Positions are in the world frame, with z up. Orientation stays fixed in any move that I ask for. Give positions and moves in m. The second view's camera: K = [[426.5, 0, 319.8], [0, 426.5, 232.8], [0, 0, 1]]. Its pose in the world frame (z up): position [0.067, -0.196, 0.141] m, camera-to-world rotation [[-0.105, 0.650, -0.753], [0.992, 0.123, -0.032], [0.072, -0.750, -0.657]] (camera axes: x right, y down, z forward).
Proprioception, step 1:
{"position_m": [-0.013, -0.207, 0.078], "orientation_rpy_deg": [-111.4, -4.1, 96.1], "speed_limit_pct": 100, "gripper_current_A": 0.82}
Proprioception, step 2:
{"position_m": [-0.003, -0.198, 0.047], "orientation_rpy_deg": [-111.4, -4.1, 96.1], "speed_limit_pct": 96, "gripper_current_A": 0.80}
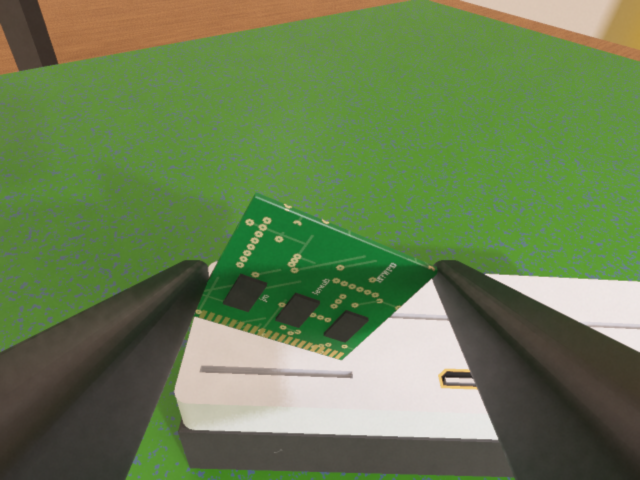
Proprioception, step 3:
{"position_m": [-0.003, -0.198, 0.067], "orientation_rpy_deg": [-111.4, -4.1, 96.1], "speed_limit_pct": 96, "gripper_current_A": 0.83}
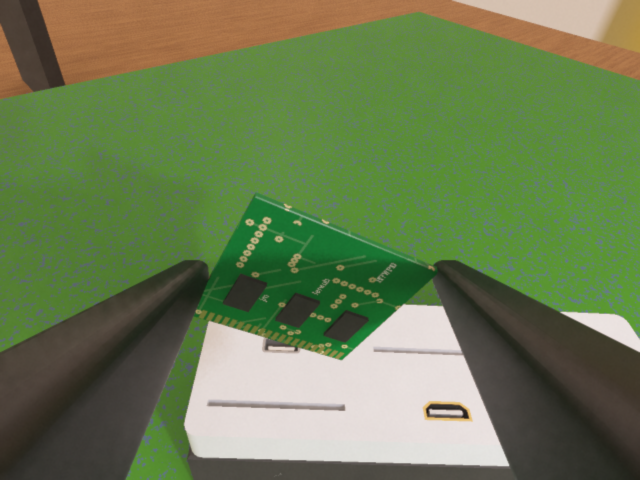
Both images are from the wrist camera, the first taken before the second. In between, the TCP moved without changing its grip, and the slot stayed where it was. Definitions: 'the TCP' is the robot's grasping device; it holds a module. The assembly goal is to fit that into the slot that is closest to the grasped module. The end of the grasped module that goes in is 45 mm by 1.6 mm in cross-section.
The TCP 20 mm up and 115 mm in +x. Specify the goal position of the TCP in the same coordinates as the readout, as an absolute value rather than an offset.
[0.112, -0.198, 0.087]
